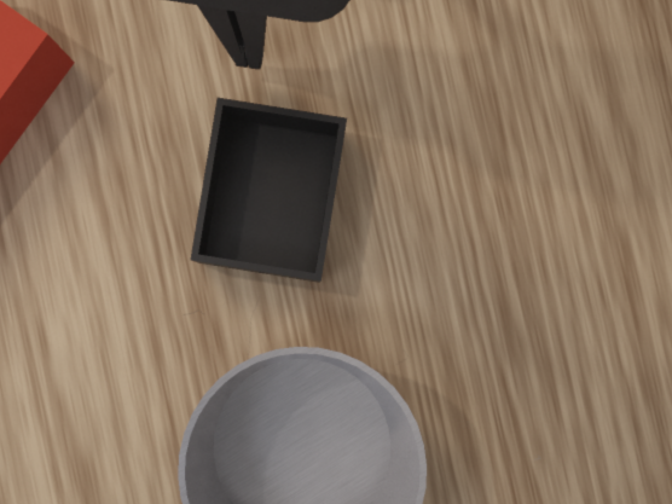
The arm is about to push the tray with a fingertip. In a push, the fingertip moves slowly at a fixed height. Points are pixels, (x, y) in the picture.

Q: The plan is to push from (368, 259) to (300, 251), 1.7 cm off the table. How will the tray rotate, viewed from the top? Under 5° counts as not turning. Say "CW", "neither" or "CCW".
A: CW

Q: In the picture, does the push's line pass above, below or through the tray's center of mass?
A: Below it

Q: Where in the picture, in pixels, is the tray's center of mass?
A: (270, 194)

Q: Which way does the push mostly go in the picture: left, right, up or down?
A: left
